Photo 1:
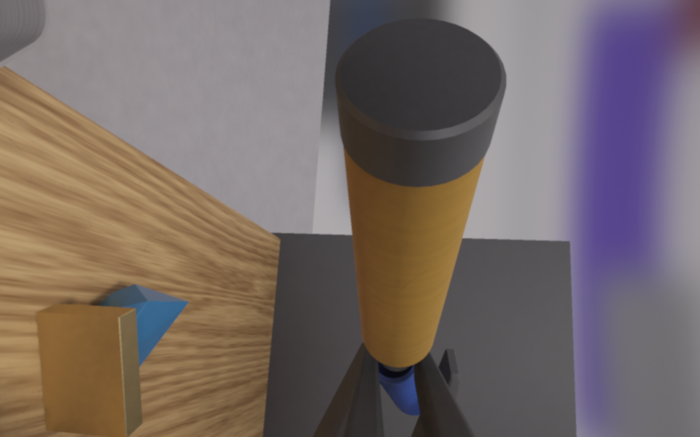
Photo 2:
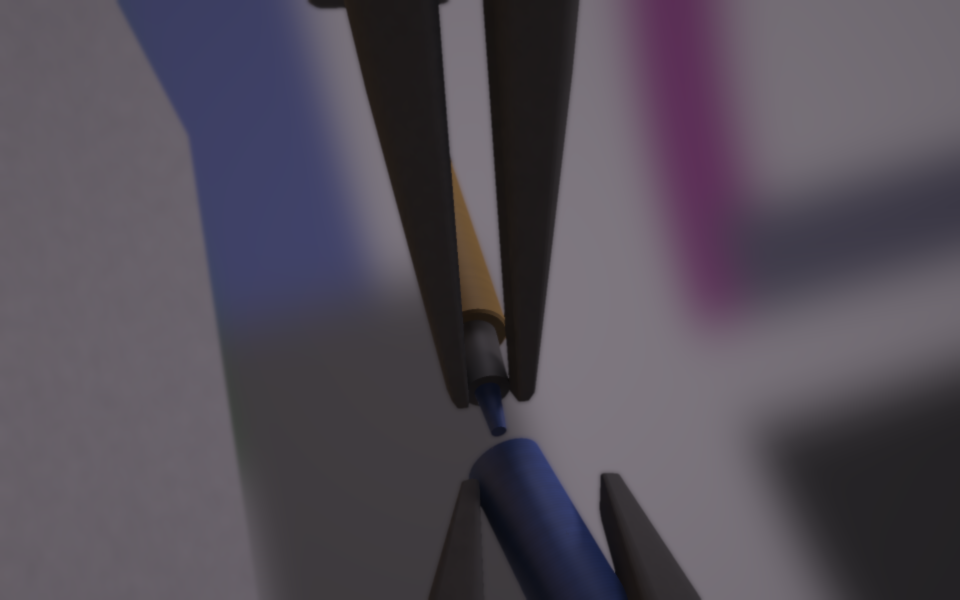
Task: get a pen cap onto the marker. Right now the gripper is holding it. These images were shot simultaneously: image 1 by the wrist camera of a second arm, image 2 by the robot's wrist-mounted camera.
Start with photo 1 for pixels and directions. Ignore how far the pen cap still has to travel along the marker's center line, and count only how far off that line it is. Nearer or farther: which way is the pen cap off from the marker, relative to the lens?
Farther
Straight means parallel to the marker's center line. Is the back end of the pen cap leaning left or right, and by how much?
Right, 11°
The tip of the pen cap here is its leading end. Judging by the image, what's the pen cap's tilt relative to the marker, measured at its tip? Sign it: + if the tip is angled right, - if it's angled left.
-11°
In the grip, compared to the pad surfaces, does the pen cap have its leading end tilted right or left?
Left
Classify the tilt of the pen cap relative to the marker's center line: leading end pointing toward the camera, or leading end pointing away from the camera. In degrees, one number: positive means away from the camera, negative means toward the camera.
1
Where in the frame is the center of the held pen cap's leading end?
x=394, y=357
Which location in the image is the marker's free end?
x=395, y=363
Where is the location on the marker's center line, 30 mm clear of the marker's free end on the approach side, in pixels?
x=393, y=389
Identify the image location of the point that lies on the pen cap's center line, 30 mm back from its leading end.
x=409, y=385
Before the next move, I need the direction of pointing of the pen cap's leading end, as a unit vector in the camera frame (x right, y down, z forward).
[-0.24, -0.53, -0.81]
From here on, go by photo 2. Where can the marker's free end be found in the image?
x=498, y=431
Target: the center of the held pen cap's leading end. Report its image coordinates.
x=503, y=463
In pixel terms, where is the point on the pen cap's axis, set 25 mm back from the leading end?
x=565, y=577
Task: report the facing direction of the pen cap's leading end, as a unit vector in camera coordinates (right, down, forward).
[-0.39, -0.61, 0.69]
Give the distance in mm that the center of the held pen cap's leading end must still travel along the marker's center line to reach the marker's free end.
5.2 mm
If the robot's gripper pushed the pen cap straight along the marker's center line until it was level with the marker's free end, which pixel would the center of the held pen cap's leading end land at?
x=497, y=441
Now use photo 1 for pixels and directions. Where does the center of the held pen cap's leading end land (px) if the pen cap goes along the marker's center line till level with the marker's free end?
x=394, y=351
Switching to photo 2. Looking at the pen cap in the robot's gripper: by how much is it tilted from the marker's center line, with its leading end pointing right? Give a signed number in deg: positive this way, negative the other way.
-11
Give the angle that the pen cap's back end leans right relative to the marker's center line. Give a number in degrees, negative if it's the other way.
11
